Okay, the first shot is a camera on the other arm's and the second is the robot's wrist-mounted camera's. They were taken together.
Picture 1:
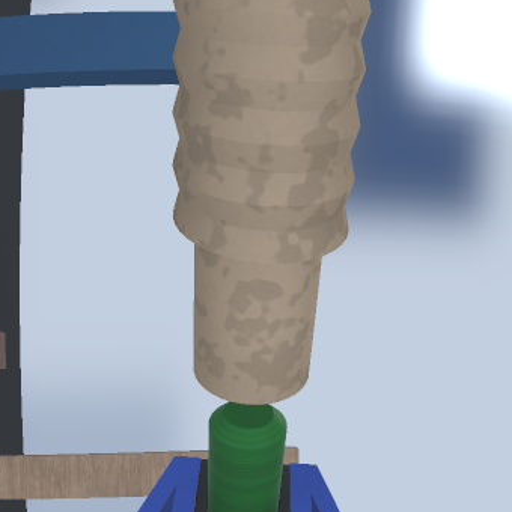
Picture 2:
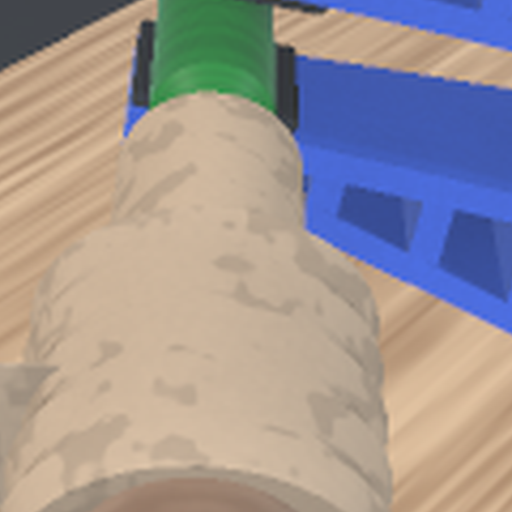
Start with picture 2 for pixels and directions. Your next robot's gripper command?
It's lined up and straight, so guide it straight on.
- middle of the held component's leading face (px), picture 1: (251, 370)
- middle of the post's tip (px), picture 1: (248, 412)
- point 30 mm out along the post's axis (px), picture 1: (260, 204)
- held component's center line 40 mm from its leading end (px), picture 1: (268, 56)
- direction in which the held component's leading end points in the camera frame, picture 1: [-0.03, 0.81, 0.59]
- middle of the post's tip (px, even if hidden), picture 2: (211, 130)
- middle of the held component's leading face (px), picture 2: (210, 172)
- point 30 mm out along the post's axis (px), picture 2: (204, 336)
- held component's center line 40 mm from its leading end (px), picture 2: (198, 489)
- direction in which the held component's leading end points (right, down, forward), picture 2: [0.04, -0.59, 0.80]
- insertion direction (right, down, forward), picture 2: [0.04, -0.59, 0.80]
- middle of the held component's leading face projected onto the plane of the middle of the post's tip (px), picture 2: (211, 130)
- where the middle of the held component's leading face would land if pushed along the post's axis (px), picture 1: (248, 412)
